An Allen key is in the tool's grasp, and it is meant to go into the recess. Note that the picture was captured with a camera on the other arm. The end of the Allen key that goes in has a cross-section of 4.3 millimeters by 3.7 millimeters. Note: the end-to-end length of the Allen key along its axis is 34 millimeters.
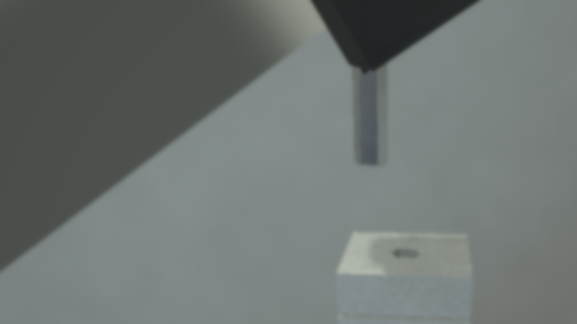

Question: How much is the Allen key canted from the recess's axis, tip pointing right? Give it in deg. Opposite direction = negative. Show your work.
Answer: Tip at x=371, y=164
10 mm back along its center line: x=370, y=81
If it were straight, that would be at x=370, y=81
The difference has a component of 0.0 px right
At about 8.22 px/mm, that's 0.0 / 8.22 = 0.0 mm
Its back end leans asin(0.0 / 10) = 0° that way
Answer: 0

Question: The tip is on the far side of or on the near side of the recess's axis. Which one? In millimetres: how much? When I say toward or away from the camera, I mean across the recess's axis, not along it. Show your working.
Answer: Tip at x=371, y=164, recess at x=407, y=252
Gap along the axis ≈ 14.7 mm
Pushed straight in, it lands at x=372, y=270
Its miss has a component of 17.4 px to the near side
Scale that way ≈ 2.5 px/mm
Offset = 17.4 / 2.5 = 7.0 mm
Answer: Near side, 7.0 mm

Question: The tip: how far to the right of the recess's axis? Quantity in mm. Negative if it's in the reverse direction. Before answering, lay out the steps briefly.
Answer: Tip at x=371, y=164, recess at x=407, y=252
Gap along the axis ≈ 14.7 mm
Pushed straight in, it lands at x=372, y=270
Its miss has a component of 34.4 px left
Scale that way ≈ 6.89 px/mm
Offset = 34.4 / 6.89 = 5.0 mm
Answer: -5.0

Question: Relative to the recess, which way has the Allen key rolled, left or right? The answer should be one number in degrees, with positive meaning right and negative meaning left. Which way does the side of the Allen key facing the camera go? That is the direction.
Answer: -1
